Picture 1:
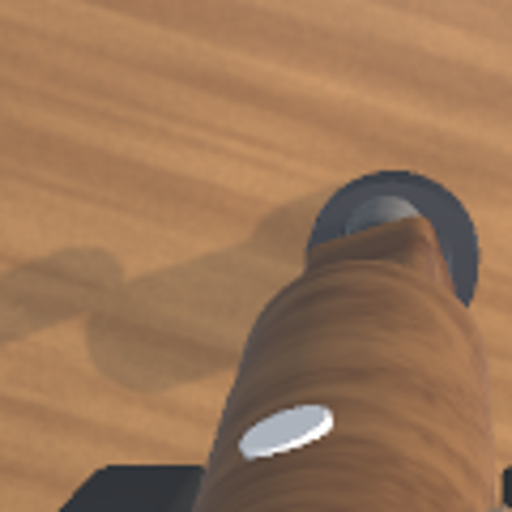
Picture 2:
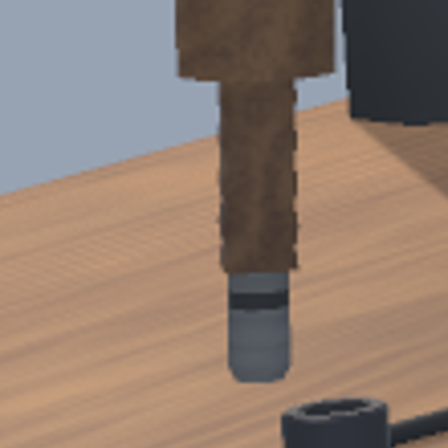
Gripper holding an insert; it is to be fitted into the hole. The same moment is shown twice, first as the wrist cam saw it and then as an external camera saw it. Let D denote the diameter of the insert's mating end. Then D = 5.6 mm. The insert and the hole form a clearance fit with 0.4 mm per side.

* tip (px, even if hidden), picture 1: [386, 228]
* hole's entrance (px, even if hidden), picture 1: [382, 308]
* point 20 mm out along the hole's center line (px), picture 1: [363, 399]
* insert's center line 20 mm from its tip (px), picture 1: [372, 328]
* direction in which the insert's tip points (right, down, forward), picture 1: [-0.02, -0.34, 0.94]
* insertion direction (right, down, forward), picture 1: [0.00, -0.29, 0.96]
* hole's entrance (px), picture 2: [334, 407]
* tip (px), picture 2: [259, 379]
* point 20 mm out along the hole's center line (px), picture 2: [318, 189]
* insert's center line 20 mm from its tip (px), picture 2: [257, 160]
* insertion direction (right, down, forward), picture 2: [0.07, 1.00, 0.01]
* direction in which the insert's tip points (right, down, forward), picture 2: [0.01, 1.00, 0.00]
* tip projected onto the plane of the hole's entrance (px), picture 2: [262, 410]
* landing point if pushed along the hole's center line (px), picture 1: [389, 218]

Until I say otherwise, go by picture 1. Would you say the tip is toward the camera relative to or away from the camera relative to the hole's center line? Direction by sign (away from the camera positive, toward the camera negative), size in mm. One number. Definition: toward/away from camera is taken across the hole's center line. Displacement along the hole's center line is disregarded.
-6.8

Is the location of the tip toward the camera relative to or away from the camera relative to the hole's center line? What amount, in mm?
toward, 6.8 mm

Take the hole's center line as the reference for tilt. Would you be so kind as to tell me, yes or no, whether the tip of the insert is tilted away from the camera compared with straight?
No

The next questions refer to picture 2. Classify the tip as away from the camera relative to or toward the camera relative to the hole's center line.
away
